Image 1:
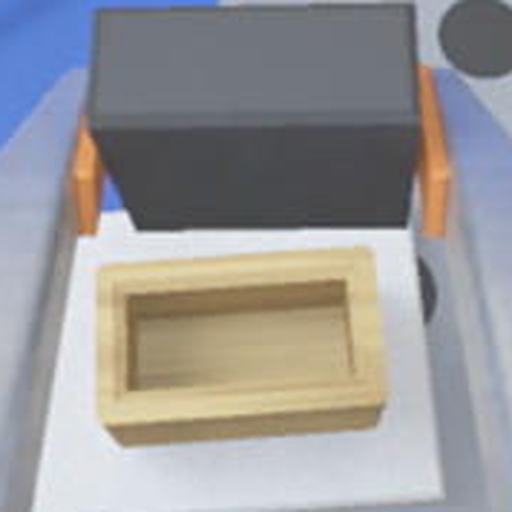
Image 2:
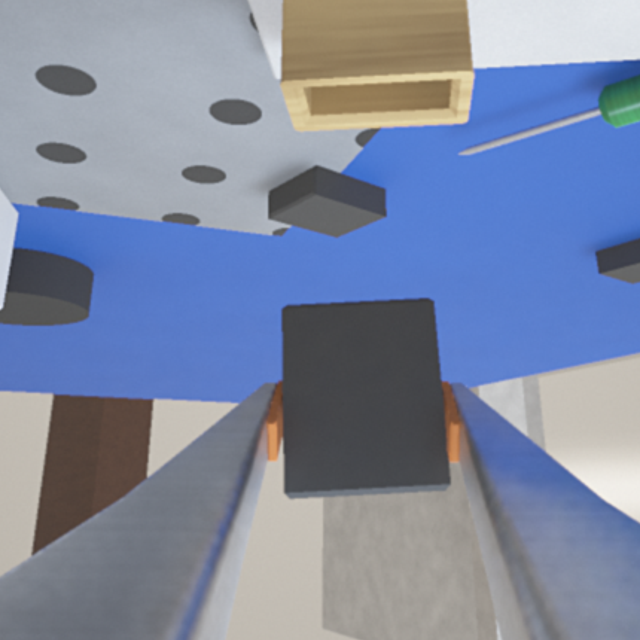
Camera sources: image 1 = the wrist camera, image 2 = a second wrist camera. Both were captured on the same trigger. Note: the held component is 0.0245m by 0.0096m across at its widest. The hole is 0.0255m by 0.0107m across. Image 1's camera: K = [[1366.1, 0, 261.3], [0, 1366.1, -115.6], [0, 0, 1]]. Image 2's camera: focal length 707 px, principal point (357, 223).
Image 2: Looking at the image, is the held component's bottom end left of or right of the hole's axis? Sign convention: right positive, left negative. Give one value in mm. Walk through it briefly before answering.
Leading end at (357, 307), hole at (378, 103)
Gap along the axis ≈ 35.1 mm
Pushed straight in, it lands at (354, 121)
Its miss has a component of 23.9 px left
Scale that way ≈ 5.55 px/mm
Offset = 23.9 / 5.55 = 4.3 mm
Final answer: -4.3
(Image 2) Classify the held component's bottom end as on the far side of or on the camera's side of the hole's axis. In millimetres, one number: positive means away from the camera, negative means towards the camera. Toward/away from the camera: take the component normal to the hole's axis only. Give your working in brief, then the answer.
Leading end at (357, 307), hole at (378, 103)
Gap along the axis ≈ 35.1 mm
Pushed straight in, it lands at (354, 121)
Its miss has a component of 17.1 px away from the camera
Scale that way ≈ 2.8 px/mm
Offset = 17.1 / 2.8 = 6.1 mm
Final answer: 6.1
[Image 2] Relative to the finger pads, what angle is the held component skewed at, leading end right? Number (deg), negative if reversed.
-3
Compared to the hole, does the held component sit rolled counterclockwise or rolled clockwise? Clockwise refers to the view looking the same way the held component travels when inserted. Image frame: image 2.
clockwise
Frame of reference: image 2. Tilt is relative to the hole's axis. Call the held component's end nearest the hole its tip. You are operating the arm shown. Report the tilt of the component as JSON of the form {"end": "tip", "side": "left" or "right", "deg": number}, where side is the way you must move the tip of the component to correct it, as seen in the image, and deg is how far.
{"end": "tip", "side": "right", "deg": 2}
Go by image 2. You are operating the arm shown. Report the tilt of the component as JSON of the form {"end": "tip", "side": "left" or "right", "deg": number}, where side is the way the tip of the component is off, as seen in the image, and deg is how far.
{"end": "tip", "side": "left", "deg": 2}
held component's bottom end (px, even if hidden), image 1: (271, 181)
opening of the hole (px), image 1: (238, 331)
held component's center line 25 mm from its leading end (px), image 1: (256, 80)
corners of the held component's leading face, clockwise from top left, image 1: (150, 142), (394, 138), (398, 222), (146, 226)
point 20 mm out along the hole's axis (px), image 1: (231, 289)
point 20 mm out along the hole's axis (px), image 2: (381, 208)
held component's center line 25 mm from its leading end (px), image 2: (366, 465)
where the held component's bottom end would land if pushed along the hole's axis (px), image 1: (275, 276)
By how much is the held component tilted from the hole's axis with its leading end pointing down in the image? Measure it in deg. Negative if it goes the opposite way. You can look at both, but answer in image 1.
0
